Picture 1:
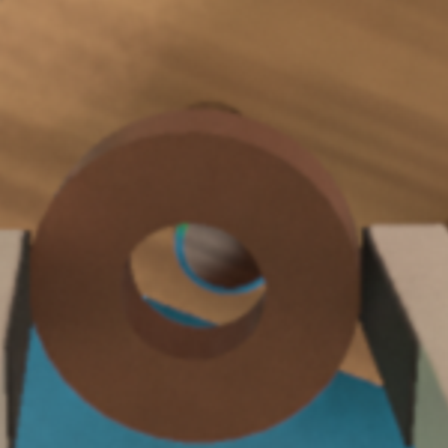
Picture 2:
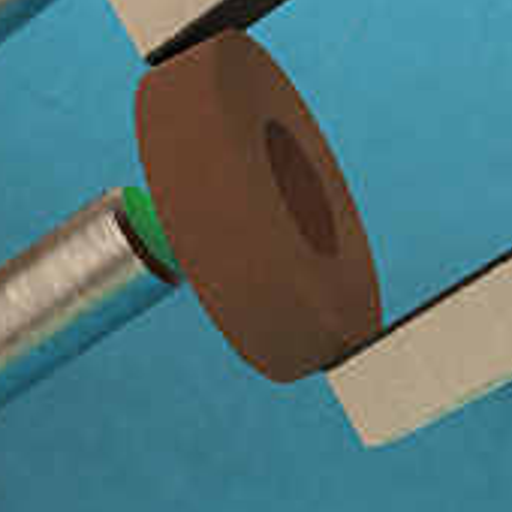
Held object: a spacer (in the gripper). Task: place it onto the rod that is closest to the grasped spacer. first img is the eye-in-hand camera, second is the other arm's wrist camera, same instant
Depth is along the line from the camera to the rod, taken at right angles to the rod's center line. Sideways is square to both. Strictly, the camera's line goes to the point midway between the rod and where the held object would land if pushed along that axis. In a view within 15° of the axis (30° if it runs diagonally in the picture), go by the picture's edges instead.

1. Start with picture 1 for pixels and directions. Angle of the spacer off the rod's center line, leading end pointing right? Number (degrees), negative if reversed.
+9
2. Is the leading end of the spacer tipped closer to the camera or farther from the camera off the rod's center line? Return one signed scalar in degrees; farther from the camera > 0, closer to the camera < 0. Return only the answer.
-1
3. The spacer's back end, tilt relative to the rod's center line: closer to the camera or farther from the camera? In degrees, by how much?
Farther, 1°
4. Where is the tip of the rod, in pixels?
(231, 244)
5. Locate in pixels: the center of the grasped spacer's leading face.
(200, 262)
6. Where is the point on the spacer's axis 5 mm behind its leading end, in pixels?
(195, 279)
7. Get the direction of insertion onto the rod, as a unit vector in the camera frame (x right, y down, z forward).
[0.02, -0.19, 0.98]
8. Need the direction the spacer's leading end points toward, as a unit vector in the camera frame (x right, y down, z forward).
[0.16, -0.23, 0.96]
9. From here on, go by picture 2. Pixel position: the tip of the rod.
(155, 229)
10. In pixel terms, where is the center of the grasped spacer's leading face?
(222, 227)
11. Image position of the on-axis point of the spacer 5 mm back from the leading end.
(267, 205)
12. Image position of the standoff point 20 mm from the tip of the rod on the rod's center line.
(318, 115)
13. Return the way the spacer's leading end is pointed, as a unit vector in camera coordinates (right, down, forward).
[-0.83, 0.35, 0.44]
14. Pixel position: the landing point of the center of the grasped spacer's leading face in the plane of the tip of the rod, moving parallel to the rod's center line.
(173, 260)
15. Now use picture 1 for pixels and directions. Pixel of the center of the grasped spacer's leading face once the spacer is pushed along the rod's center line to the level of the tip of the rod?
(197, 245)
